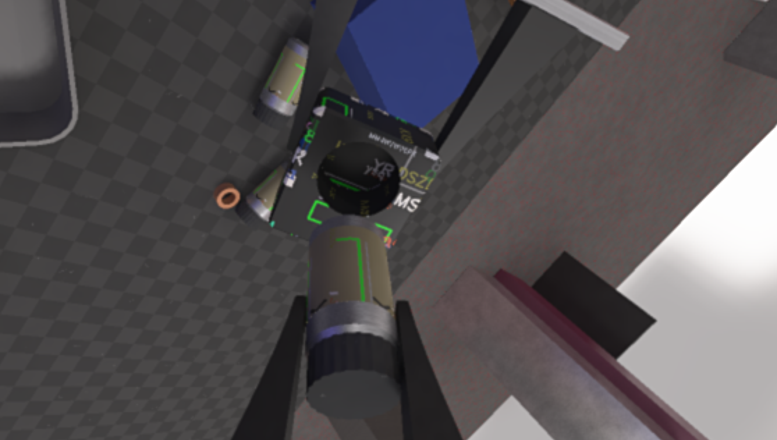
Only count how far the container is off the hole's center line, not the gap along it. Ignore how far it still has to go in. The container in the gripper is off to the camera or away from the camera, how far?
Away from the camera, 11.7 mm.
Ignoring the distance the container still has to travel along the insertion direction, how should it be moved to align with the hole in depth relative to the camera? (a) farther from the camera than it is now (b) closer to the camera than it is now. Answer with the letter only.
b
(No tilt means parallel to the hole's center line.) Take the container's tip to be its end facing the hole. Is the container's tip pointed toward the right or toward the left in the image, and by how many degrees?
Toward the left, 3°
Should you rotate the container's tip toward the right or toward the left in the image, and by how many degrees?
Toward the right, 3°
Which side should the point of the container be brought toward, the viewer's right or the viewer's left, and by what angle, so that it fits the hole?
The viewer's right, 3°
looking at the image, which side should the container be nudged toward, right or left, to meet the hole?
right
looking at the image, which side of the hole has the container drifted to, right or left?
left
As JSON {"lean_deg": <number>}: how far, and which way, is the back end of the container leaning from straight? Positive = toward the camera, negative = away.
{"lean_deg": -8}
